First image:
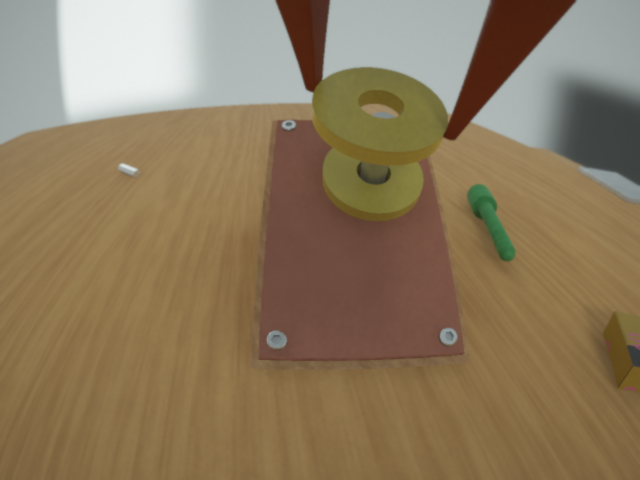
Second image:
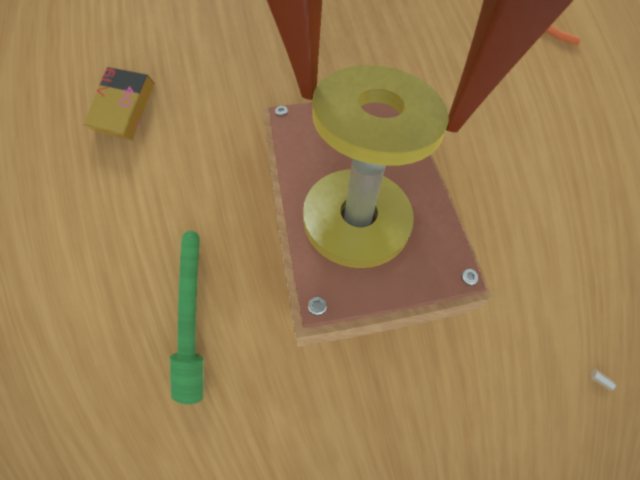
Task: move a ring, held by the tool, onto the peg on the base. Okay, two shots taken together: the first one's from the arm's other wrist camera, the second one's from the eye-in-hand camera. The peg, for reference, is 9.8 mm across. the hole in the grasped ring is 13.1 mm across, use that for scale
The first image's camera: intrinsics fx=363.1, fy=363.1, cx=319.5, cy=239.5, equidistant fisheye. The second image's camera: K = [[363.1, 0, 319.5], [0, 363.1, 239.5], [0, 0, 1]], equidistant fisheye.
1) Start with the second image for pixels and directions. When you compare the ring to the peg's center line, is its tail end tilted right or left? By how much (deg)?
left, 0.3°

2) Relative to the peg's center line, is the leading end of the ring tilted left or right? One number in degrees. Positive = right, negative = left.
0.3

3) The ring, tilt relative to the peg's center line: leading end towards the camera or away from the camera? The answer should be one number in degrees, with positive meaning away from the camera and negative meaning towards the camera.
0.8

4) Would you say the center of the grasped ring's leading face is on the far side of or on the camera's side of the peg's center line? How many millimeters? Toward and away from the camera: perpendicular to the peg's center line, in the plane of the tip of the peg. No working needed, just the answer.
far side, 10.2 mm

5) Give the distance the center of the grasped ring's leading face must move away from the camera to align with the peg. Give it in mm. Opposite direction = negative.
-10.2
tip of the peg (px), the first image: (384,121)
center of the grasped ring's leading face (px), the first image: (378,117)
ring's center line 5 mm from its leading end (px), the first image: (381,104)
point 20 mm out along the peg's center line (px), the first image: (395,70)
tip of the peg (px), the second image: (368,162)
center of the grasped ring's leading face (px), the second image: (379,116)
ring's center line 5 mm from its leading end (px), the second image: (381,103)
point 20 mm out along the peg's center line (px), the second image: (378,109)
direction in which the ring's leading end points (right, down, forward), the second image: [-0.02, 0.49, 0.87]
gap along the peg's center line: 9.3 mm
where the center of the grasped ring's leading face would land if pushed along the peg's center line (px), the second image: (374,139)
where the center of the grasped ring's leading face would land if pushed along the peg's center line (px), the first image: (374,140)

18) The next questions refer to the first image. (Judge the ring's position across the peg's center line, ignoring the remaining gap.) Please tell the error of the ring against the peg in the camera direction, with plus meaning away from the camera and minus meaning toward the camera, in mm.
-10.0 mm

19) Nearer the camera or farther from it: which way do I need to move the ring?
Farther from it.
